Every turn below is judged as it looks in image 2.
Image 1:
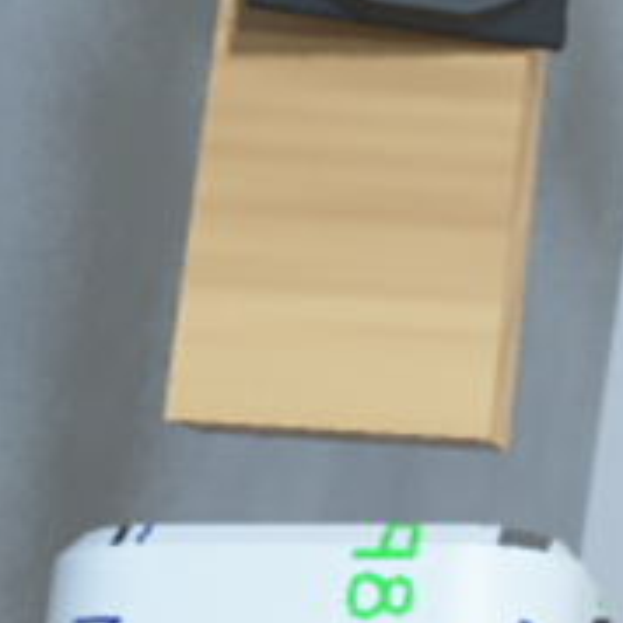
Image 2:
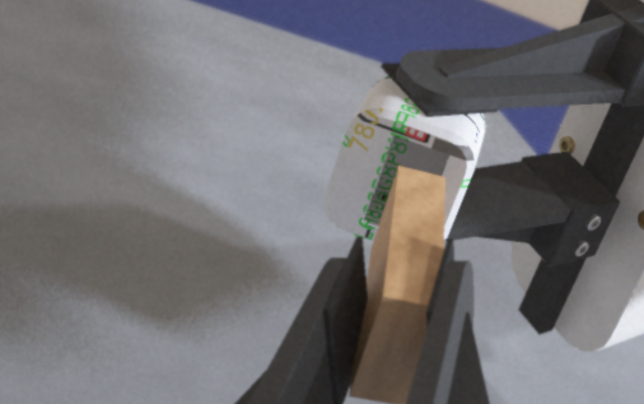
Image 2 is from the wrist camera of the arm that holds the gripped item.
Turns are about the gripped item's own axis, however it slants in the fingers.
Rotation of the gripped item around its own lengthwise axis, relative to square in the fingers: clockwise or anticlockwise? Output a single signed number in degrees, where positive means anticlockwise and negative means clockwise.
-20
